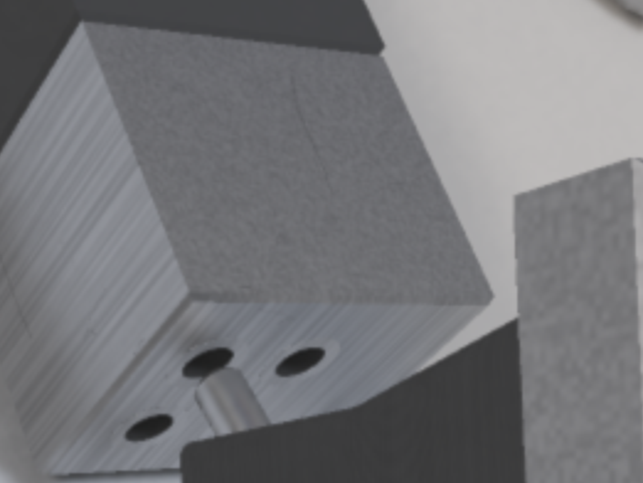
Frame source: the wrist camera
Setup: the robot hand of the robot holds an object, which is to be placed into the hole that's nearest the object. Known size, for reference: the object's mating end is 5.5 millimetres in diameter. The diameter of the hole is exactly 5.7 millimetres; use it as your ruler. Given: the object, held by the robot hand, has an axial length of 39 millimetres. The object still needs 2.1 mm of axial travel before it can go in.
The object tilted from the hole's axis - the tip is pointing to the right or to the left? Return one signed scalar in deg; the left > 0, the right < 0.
+7

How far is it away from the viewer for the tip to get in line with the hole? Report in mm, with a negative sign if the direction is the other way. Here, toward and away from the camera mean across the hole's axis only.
0.0

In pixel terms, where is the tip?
(214, 379)

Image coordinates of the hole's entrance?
(207, 363)

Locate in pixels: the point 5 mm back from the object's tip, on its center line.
(236, 417)

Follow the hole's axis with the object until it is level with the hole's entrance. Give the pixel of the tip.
(207, 362)

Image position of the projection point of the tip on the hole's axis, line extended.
(214, 379)
